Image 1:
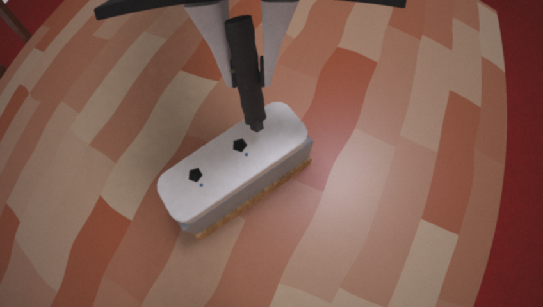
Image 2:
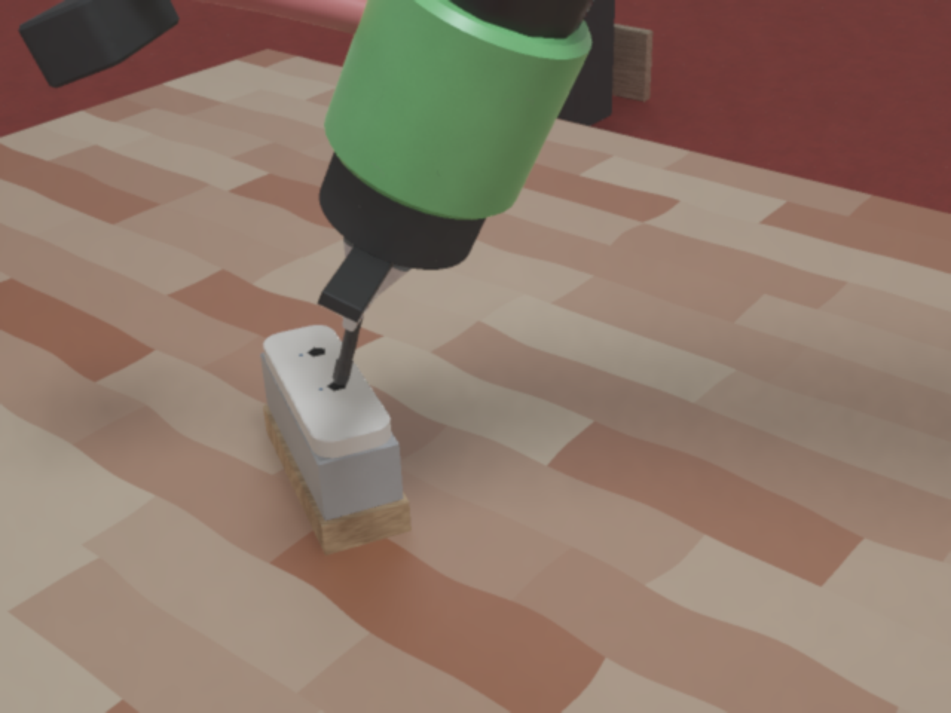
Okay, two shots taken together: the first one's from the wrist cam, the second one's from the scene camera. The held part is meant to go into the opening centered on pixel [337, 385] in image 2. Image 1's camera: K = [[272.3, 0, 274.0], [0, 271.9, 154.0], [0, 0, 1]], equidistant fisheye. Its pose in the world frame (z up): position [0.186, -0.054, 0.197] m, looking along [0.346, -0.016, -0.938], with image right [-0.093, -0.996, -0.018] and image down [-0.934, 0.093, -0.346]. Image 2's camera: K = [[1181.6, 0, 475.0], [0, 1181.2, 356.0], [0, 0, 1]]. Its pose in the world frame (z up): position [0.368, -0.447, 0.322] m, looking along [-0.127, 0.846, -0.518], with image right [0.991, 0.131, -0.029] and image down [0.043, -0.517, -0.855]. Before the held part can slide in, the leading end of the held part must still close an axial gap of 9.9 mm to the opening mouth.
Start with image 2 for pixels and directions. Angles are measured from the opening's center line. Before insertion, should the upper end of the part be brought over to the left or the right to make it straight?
left
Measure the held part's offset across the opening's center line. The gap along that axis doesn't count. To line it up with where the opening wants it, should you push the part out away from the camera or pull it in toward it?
Push out
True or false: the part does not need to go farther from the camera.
False
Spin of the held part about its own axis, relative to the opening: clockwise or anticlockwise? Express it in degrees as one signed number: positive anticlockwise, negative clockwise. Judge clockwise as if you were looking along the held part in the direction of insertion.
-13.5
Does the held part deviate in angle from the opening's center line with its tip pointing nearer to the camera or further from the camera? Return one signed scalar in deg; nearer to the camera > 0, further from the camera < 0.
-2.8
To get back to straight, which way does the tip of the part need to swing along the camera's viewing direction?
Toward the camera
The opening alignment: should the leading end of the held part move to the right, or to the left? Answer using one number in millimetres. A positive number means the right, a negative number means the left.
-2
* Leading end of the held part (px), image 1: [257, 127]
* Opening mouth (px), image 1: [239, 145]
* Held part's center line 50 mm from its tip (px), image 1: [243, 49]
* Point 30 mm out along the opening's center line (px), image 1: [231, 121]
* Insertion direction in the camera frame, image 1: [0.02, 0.35, 0.94]
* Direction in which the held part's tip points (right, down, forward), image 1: [0.07, 0.59, 0.81]
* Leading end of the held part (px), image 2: [340, 380]
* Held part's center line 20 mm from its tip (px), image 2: [350, 340]
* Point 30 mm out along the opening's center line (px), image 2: [330, 324]
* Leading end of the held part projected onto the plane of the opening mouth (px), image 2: [342, 400]
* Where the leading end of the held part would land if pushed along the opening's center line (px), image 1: [258, 135]
